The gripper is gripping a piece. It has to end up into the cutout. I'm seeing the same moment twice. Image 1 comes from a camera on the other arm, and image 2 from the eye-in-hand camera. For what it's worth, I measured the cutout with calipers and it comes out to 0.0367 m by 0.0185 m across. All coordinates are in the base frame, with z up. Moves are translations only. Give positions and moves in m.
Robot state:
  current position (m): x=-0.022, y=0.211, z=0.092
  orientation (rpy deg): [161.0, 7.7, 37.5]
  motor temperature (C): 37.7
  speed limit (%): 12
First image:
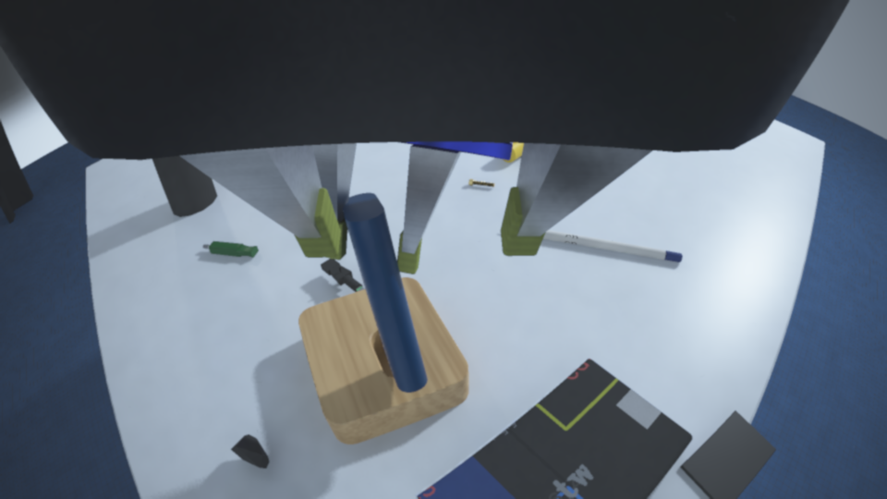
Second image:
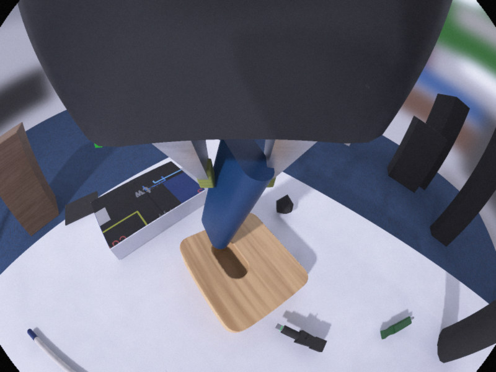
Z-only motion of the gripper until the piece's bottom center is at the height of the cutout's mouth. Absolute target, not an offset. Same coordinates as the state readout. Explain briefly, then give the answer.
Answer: Now at x=-0.022, y=0.211, z=0.092
Move by x=0.000, y=0.000, z=-0.011
x: -0.022 + 0.000 = -0.022
y: 0.211 + 0.000 = 0.211
z: 0.092 - 0.011 = 0.081
Final answer: x=-0.022, y=0.211, z=0.081
